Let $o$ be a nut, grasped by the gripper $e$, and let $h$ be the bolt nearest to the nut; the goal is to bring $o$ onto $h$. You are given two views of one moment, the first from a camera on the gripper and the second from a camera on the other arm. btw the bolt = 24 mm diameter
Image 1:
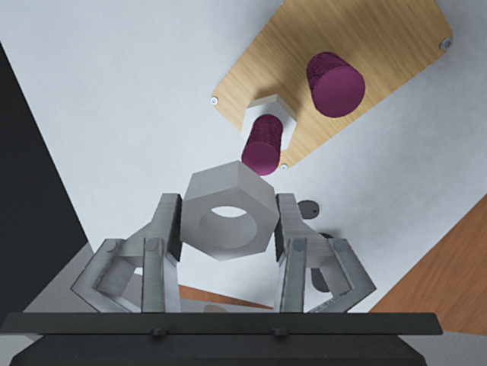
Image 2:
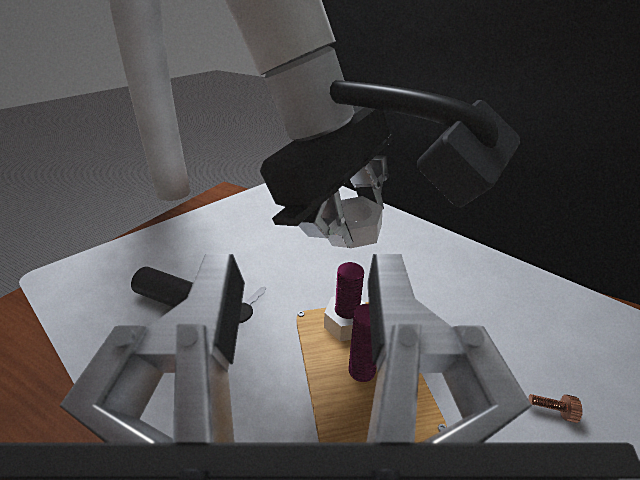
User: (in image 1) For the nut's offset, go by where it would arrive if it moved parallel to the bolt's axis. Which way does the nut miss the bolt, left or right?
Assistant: left

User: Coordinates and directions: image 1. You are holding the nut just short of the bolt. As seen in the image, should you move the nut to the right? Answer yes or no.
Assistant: Yes

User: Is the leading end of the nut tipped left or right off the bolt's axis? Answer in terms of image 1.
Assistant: Left

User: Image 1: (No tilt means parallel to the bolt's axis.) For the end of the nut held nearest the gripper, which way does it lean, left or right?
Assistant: right

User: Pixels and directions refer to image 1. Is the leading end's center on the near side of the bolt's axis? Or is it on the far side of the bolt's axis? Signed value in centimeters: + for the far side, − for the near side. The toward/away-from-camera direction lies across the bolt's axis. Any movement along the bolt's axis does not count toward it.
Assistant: 0.62

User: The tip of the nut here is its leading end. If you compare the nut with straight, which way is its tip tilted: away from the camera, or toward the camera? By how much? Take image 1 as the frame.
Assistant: Away from the camera, 4 degrees

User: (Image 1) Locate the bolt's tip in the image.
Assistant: [259, 160]

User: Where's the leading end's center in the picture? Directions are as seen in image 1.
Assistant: [230, 198]

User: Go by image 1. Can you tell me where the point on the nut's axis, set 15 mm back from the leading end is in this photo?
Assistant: [228, 219]

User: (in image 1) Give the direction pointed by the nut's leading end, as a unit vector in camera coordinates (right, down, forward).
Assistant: [0.00, -0.56, 0.83]

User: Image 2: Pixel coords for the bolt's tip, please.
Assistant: [350, 269]

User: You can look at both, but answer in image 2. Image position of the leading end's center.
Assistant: [356, 230]

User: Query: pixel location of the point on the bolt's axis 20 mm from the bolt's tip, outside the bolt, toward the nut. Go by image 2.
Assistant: [352, 251]

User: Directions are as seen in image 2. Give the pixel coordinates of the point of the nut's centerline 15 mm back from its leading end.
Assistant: [356, 217]

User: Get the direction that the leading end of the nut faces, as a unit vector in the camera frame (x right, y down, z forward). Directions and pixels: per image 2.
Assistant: [0.05, 0.73, 0.68]

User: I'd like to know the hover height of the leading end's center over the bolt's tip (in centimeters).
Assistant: 3.31 cm

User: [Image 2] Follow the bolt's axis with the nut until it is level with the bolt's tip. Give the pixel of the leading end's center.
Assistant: [353, 262]

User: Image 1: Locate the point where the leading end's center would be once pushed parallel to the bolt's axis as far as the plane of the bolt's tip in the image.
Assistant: [242, 164]
